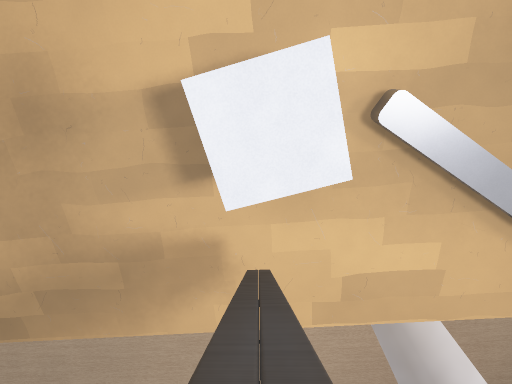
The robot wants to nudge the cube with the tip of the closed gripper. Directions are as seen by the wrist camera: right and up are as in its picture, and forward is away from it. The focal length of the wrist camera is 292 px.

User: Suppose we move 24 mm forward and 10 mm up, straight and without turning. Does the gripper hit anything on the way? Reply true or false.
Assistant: false
